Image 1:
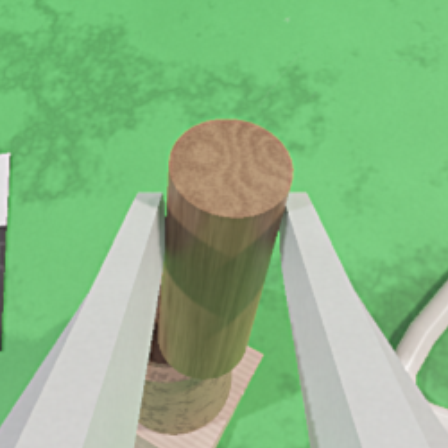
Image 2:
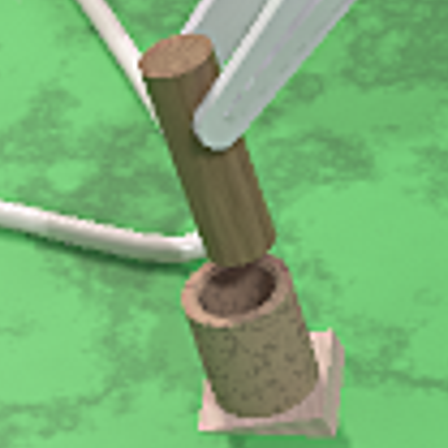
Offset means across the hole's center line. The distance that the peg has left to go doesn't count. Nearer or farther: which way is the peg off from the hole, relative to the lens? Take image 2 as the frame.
Farther
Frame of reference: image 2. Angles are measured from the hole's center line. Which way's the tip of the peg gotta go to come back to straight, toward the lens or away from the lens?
Away
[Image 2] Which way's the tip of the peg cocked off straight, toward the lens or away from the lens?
Toward
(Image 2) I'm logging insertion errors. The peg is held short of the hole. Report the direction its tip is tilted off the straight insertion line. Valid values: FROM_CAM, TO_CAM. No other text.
TO_CAM
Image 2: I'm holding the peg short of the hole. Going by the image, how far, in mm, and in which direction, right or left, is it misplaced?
4 mm, right
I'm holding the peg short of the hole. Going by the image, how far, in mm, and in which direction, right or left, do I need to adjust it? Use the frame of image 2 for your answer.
4 mm, left
